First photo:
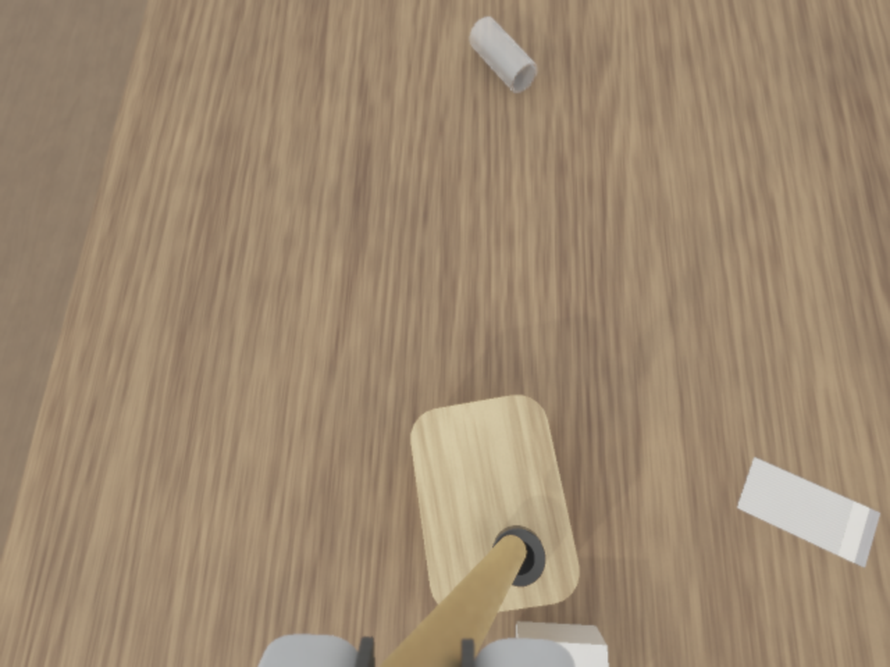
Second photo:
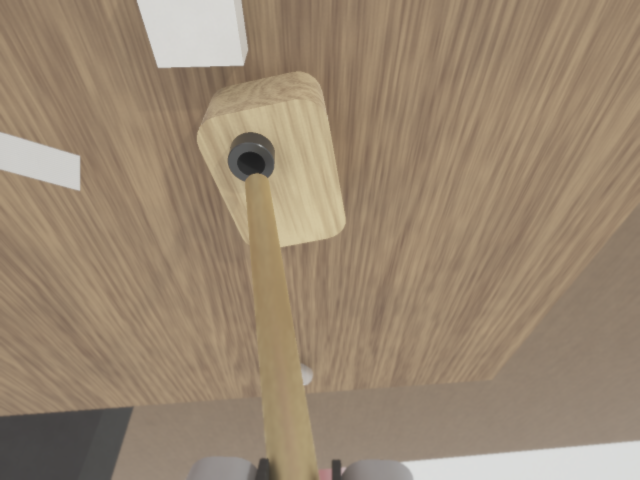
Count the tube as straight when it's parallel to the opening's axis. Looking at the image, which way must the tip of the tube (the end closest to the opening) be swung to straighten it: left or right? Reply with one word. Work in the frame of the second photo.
right
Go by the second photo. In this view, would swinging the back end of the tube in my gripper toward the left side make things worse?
No
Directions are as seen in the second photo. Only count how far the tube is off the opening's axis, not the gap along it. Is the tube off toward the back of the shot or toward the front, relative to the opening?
Toward the back
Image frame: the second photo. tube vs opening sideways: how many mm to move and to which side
3 mm, left
